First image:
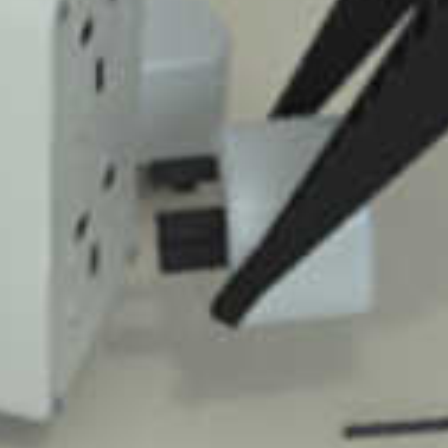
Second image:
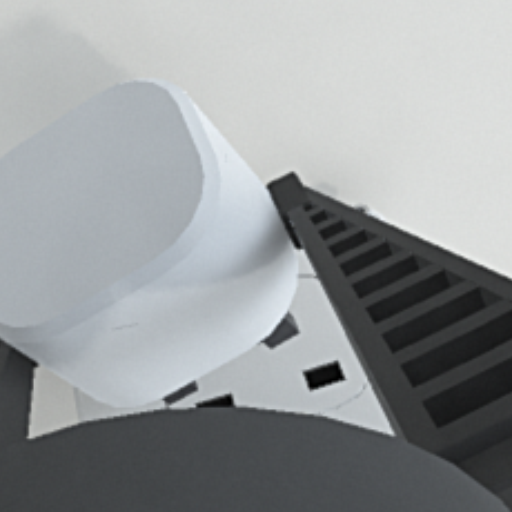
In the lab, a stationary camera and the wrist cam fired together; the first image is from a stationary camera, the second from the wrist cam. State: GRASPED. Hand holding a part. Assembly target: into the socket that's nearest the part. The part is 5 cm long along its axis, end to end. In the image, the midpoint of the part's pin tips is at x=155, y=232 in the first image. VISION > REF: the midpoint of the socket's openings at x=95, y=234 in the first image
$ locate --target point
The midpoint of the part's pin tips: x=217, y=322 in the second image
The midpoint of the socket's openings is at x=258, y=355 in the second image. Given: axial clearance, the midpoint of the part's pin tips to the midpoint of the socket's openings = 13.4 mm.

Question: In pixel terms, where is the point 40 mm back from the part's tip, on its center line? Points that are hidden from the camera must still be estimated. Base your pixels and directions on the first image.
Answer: x=321, y=215
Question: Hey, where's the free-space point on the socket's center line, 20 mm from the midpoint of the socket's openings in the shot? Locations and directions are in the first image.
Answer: x=175, y=250
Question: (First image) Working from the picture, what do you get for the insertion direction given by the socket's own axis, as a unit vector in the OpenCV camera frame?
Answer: [-0.95, -0.18, 0.25]
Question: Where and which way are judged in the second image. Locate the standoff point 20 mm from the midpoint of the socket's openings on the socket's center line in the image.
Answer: x=244, y=293
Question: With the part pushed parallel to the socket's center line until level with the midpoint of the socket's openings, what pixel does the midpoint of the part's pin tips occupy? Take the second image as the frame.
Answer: x=228, y=363
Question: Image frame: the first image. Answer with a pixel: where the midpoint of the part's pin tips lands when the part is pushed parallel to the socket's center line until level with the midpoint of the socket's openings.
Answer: x=102, y=221
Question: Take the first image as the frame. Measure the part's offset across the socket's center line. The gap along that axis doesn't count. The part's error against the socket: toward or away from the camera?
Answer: Away
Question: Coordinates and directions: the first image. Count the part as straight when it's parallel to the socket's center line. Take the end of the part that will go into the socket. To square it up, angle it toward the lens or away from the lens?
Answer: Away from the lens
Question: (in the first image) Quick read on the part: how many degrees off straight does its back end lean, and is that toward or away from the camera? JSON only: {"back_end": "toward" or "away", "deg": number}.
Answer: {"back_end": "away", "deg": 12.2}
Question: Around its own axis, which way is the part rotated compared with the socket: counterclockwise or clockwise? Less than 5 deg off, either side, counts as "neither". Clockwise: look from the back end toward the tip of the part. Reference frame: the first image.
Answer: neither
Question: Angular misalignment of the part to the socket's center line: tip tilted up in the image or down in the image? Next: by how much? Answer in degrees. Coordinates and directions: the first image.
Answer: down, 17.0 deg
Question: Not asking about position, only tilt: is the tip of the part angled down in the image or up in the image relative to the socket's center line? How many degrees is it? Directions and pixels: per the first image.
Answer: down, 17.0 deg
